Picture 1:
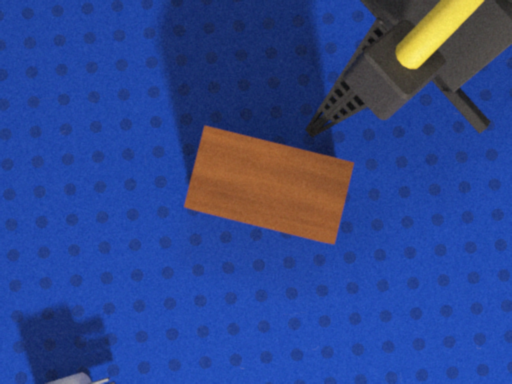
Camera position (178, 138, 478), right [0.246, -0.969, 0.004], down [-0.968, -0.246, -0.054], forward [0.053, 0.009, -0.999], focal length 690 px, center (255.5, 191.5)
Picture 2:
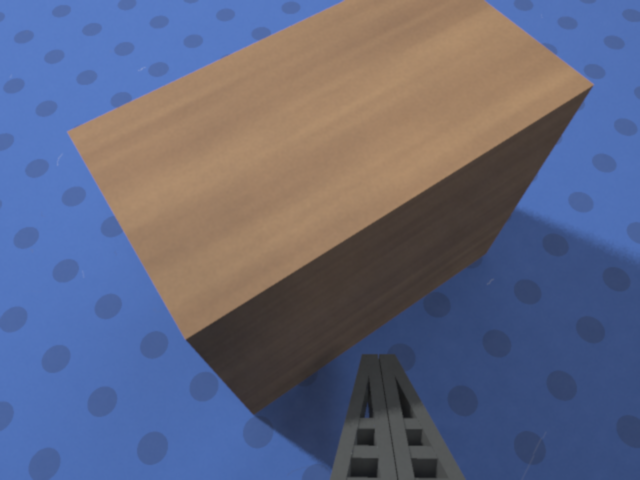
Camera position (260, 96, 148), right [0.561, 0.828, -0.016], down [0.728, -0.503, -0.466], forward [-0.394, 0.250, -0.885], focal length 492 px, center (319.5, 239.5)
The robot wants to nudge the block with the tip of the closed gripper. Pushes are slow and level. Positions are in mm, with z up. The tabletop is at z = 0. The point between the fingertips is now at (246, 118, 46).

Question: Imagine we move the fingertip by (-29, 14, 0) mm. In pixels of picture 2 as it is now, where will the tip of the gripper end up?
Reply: (349, 230)

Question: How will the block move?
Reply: It slides along with almost no turn.

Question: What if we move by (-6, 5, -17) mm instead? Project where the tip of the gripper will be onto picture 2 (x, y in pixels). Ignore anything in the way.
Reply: (372, 349)

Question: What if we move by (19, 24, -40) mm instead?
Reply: (477, 409)
